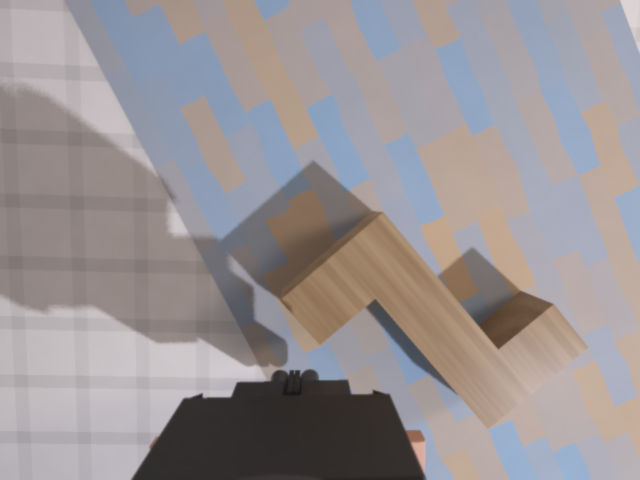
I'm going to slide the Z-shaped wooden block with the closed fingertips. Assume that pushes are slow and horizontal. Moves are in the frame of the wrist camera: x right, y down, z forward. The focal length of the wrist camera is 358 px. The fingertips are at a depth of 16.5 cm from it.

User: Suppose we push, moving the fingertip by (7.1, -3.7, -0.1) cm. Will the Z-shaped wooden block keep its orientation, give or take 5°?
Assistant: Yes
